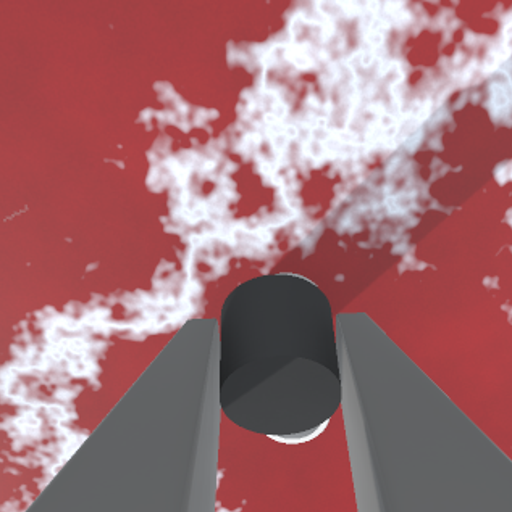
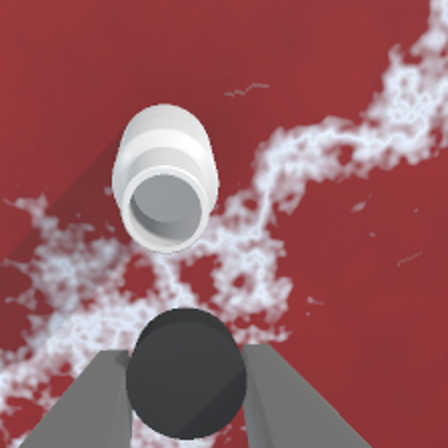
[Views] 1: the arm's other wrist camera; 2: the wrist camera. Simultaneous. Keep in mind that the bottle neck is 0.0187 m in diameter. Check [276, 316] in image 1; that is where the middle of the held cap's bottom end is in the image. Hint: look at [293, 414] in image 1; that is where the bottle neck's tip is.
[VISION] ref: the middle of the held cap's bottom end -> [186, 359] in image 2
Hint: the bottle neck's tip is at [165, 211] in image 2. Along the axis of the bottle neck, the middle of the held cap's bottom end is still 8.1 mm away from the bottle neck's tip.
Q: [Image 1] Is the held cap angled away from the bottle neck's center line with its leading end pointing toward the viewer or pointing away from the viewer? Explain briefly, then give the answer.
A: If it were straight, the held cap would be seen about 26° from end-on
It's seen about 43° from end-on
Its back end leans 43 - 26 = 17° away from the viewer, so its leading end points toward the viewer
=> Toward

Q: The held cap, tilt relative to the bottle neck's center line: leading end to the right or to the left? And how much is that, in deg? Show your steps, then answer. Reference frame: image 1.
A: Leading end at [276, 316]
20 mm back along its center line: [280, 386]
If it were straight, that would be at [278, 363]
The difference has a component of 0.2 px to the right
At about 5.22 px/mm, that's 0.2 / 5.22 = 0.0 mm
Its back end leans asin(0.0 / 20) = 0° that way
=> 0 deg

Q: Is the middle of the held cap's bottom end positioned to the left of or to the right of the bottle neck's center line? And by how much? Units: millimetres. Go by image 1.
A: Left, 2.5 mm

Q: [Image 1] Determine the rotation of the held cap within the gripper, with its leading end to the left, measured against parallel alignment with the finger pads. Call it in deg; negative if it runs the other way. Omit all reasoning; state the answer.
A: 0

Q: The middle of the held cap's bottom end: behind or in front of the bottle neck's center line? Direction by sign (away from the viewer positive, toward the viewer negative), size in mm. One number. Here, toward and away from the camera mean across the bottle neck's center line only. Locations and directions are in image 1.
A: -31.2
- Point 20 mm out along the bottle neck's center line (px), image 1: [296, 464]
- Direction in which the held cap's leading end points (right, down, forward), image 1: [-0.09, -0.75, 0.66]
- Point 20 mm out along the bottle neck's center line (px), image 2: [165, 242]
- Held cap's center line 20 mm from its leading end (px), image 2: [186, 378]
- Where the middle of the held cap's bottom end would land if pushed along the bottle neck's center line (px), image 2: [185, 343]
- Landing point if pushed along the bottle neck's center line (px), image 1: [275, 299]

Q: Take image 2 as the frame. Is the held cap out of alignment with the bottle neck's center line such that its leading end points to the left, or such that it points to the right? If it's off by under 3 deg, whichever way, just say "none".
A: none
